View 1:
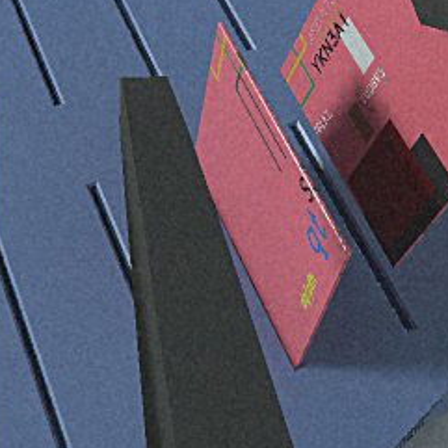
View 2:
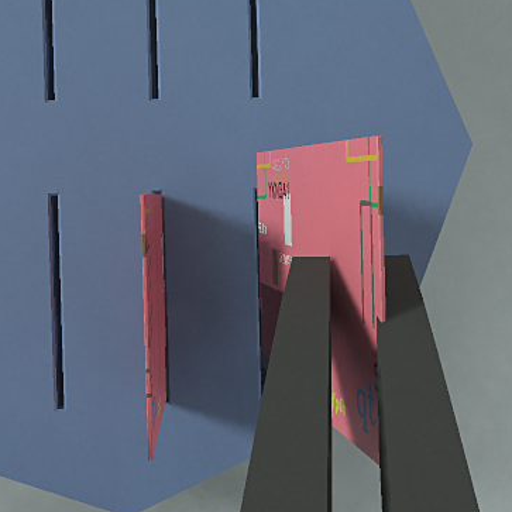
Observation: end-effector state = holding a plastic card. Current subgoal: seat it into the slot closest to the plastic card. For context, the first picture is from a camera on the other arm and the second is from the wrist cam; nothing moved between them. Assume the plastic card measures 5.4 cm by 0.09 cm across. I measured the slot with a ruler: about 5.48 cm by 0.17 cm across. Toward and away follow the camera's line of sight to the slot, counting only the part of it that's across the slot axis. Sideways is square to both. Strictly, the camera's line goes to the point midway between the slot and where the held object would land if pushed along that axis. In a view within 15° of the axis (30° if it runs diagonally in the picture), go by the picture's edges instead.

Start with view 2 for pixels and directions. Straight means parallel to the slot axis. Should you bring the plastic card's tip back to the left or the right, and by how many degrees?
The right, 10°
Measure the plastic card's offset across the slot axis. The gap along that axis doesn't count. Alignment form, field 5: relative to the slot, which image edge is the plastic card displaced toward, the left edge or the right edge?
Left edge
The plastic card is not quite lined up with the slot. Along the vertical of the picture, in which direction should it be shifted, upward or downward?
Downward
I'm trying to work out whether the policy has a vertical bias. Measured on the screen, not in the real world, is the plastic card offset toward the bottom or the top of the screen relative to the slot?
Top
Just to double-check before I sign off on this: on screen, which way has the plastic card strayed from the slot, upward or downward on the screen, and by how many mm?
Upward, 10 mm
